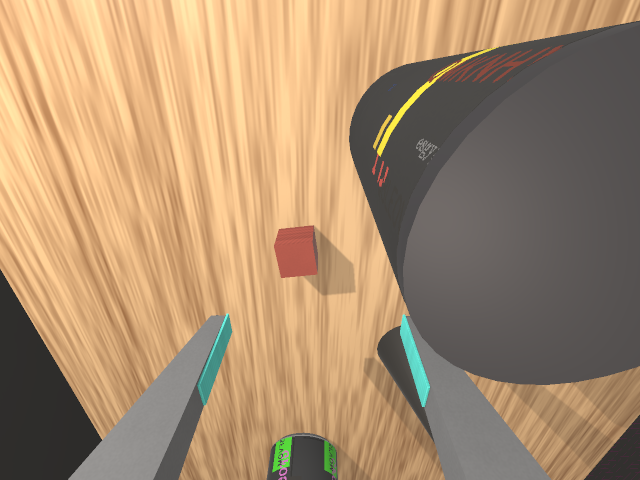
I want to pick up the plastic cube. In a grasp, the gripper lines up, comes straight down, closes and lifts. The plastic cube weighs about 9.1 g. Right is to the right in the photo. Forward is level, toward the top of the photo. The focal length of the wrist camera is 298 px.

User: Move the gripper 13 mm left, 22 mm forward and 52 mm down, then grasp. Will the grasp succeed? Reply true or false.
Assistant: false

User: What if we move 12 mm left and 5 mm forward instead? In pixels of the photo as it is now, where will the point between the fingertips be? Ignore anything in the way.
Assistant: [288, 314]

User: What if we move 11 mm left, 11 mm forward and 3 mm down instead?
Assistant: [291, 298]

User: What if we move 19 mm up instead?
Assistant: [313, 359]
